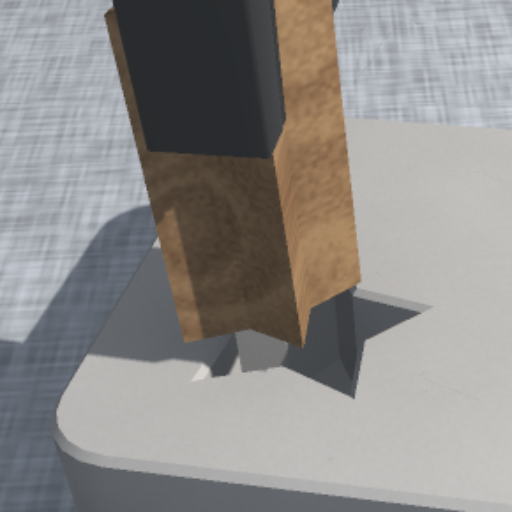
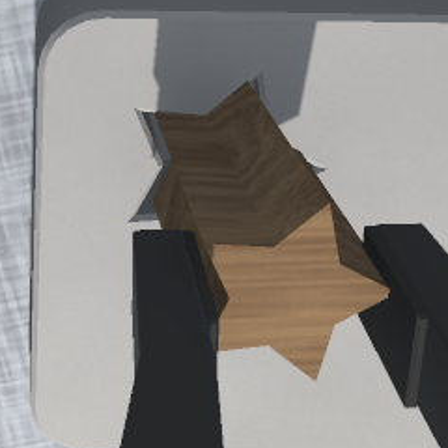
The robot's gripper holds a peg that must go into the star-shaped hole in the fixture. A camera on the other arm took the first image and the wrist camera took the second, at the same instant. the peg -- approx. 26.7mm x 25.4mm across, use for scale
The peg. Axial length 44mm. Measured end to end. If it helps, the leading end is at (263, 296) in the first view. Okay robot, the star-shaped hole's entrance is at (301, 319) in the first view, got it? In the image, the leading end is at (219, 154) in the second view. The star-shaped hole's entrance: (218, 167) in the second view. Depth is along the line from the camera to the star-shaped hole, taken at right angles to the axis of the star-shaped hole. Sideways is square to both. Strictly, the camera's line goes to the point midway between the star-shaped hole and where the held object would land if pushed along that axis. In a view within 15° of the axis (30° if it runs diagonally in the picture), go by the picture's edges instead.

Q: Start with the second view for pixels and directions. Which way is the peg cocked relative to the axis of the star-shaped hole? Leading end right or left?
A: Left
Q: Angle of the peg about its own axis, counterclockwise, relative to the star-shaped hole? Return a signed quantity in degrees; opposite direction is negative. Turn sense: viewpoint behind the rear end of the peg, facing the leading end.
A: 3
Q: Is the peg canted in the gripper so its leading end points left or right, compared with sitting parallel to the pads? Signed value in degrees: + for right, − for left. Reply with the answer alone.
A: -1
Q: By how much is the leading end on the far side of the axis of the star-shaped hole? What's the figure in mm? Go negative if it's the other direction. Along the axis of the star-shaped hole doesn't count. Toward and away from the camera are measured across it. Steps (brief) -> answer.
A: The second view: leading end at (219, 154), star-shaped hole at (218, 167)
The first view: leading end at (263, 296), star-shaped hole at (301, 319)
Let g be the gap along the axis, d the offset away from the second view's camera, and s the offset to the right in the second view
s ≈ 0.9 mm
In the second view it looks -2.1 mm out along the axis: 0.49 g + 0.87 d = -2.1
In the first view it looks 3.7 mm out along the axis: 0.8 g + 0.06 d + 0.6 s = 3.7
Solving: g = 4.3 mm, d = -4.8 mm
Final answer: -4.8
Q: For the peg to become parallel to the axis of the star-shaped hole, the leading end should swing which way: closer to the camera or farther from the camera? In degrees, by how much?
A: Closer, 2 deg
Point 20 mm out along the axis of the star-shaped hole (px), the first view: (287, 197)
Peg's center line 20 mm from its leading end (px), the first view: (240, 167)
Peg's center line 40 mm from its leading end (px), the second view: (280, 278)
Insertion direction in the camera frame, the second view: [0.00, -0.36, 0.93]
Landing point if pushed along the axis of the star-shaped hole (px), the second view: (214, 142)
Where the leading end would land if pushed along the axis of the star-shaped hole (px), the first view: (266, 320)
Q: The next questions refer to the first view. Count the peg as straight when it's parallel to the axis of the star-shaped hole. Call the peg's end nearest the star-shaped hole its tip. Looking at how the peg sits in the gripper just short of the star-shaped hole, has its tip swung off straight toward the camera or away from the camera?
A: Its tip has swung 2° toward the camera.
